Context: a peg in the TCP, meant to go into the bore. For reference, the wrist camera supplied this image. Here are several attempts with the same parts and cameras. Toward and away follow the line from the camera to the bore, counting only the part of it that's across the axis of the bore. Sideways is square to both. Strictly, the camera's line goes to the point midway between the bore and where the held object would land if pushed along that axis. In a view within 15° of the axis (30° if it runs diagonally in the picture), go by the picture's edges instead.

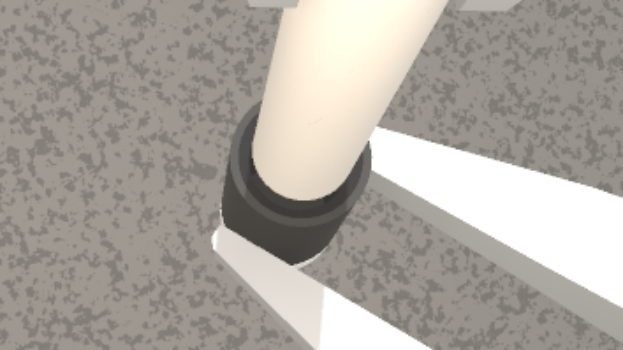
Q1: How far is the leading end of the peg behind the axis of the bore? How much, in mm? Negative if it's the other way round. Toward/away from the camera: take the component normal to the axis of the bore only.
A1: 0.0
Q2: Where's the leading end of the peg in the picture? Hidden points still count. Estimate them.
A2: (302, 154)
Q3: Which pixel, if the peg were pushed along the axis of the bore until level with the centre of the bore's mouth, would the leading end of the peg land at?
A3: (300, 157)

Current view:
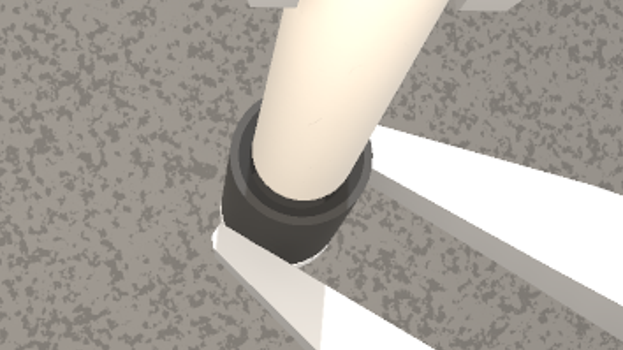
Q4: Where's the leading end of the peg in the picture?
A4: (302, 154)
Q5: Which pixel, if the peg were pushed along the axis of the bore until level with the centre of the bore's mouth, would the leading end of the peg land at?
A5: (301, 155)

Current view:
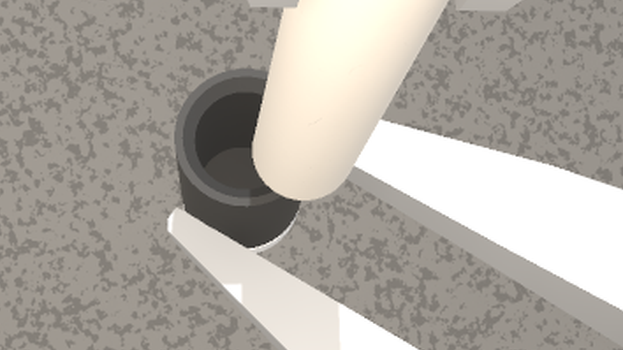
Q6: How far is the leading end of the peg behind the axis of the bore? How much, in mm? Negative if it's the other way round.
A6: -1.7
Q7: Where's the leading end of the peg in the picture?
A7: (302, 154)
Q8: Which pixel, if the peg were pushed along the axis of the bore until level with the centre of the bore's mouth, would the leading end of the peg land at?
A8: (301, 154)

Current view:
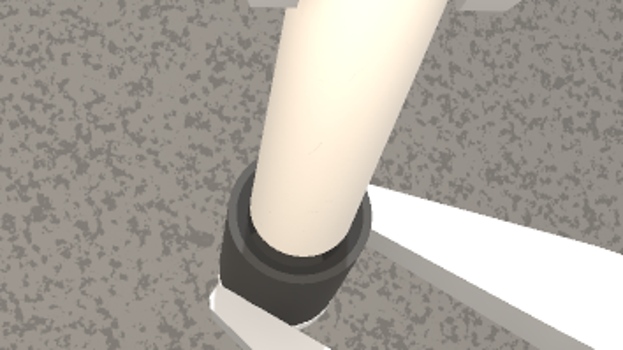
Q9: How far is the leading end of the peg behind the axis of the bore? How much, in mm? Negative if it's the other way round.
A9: 0.0
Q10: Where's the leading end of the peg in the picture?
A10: (300, 212)
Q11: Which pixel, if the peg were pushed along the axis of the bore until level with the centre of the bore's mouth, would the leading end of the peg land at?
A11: (299, 214)

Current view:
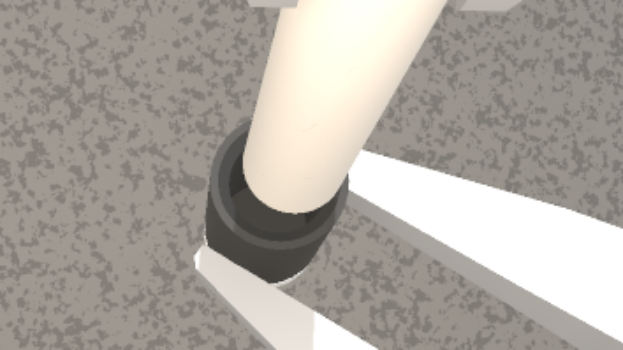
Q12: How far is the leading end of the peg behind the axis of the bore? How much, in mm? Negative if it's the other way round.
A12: 1.2
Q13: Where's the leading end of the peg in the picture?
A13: (292, 167)
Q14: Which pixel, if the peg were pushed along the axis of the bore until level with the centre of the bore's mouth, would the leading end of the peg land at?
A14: (288, 177)
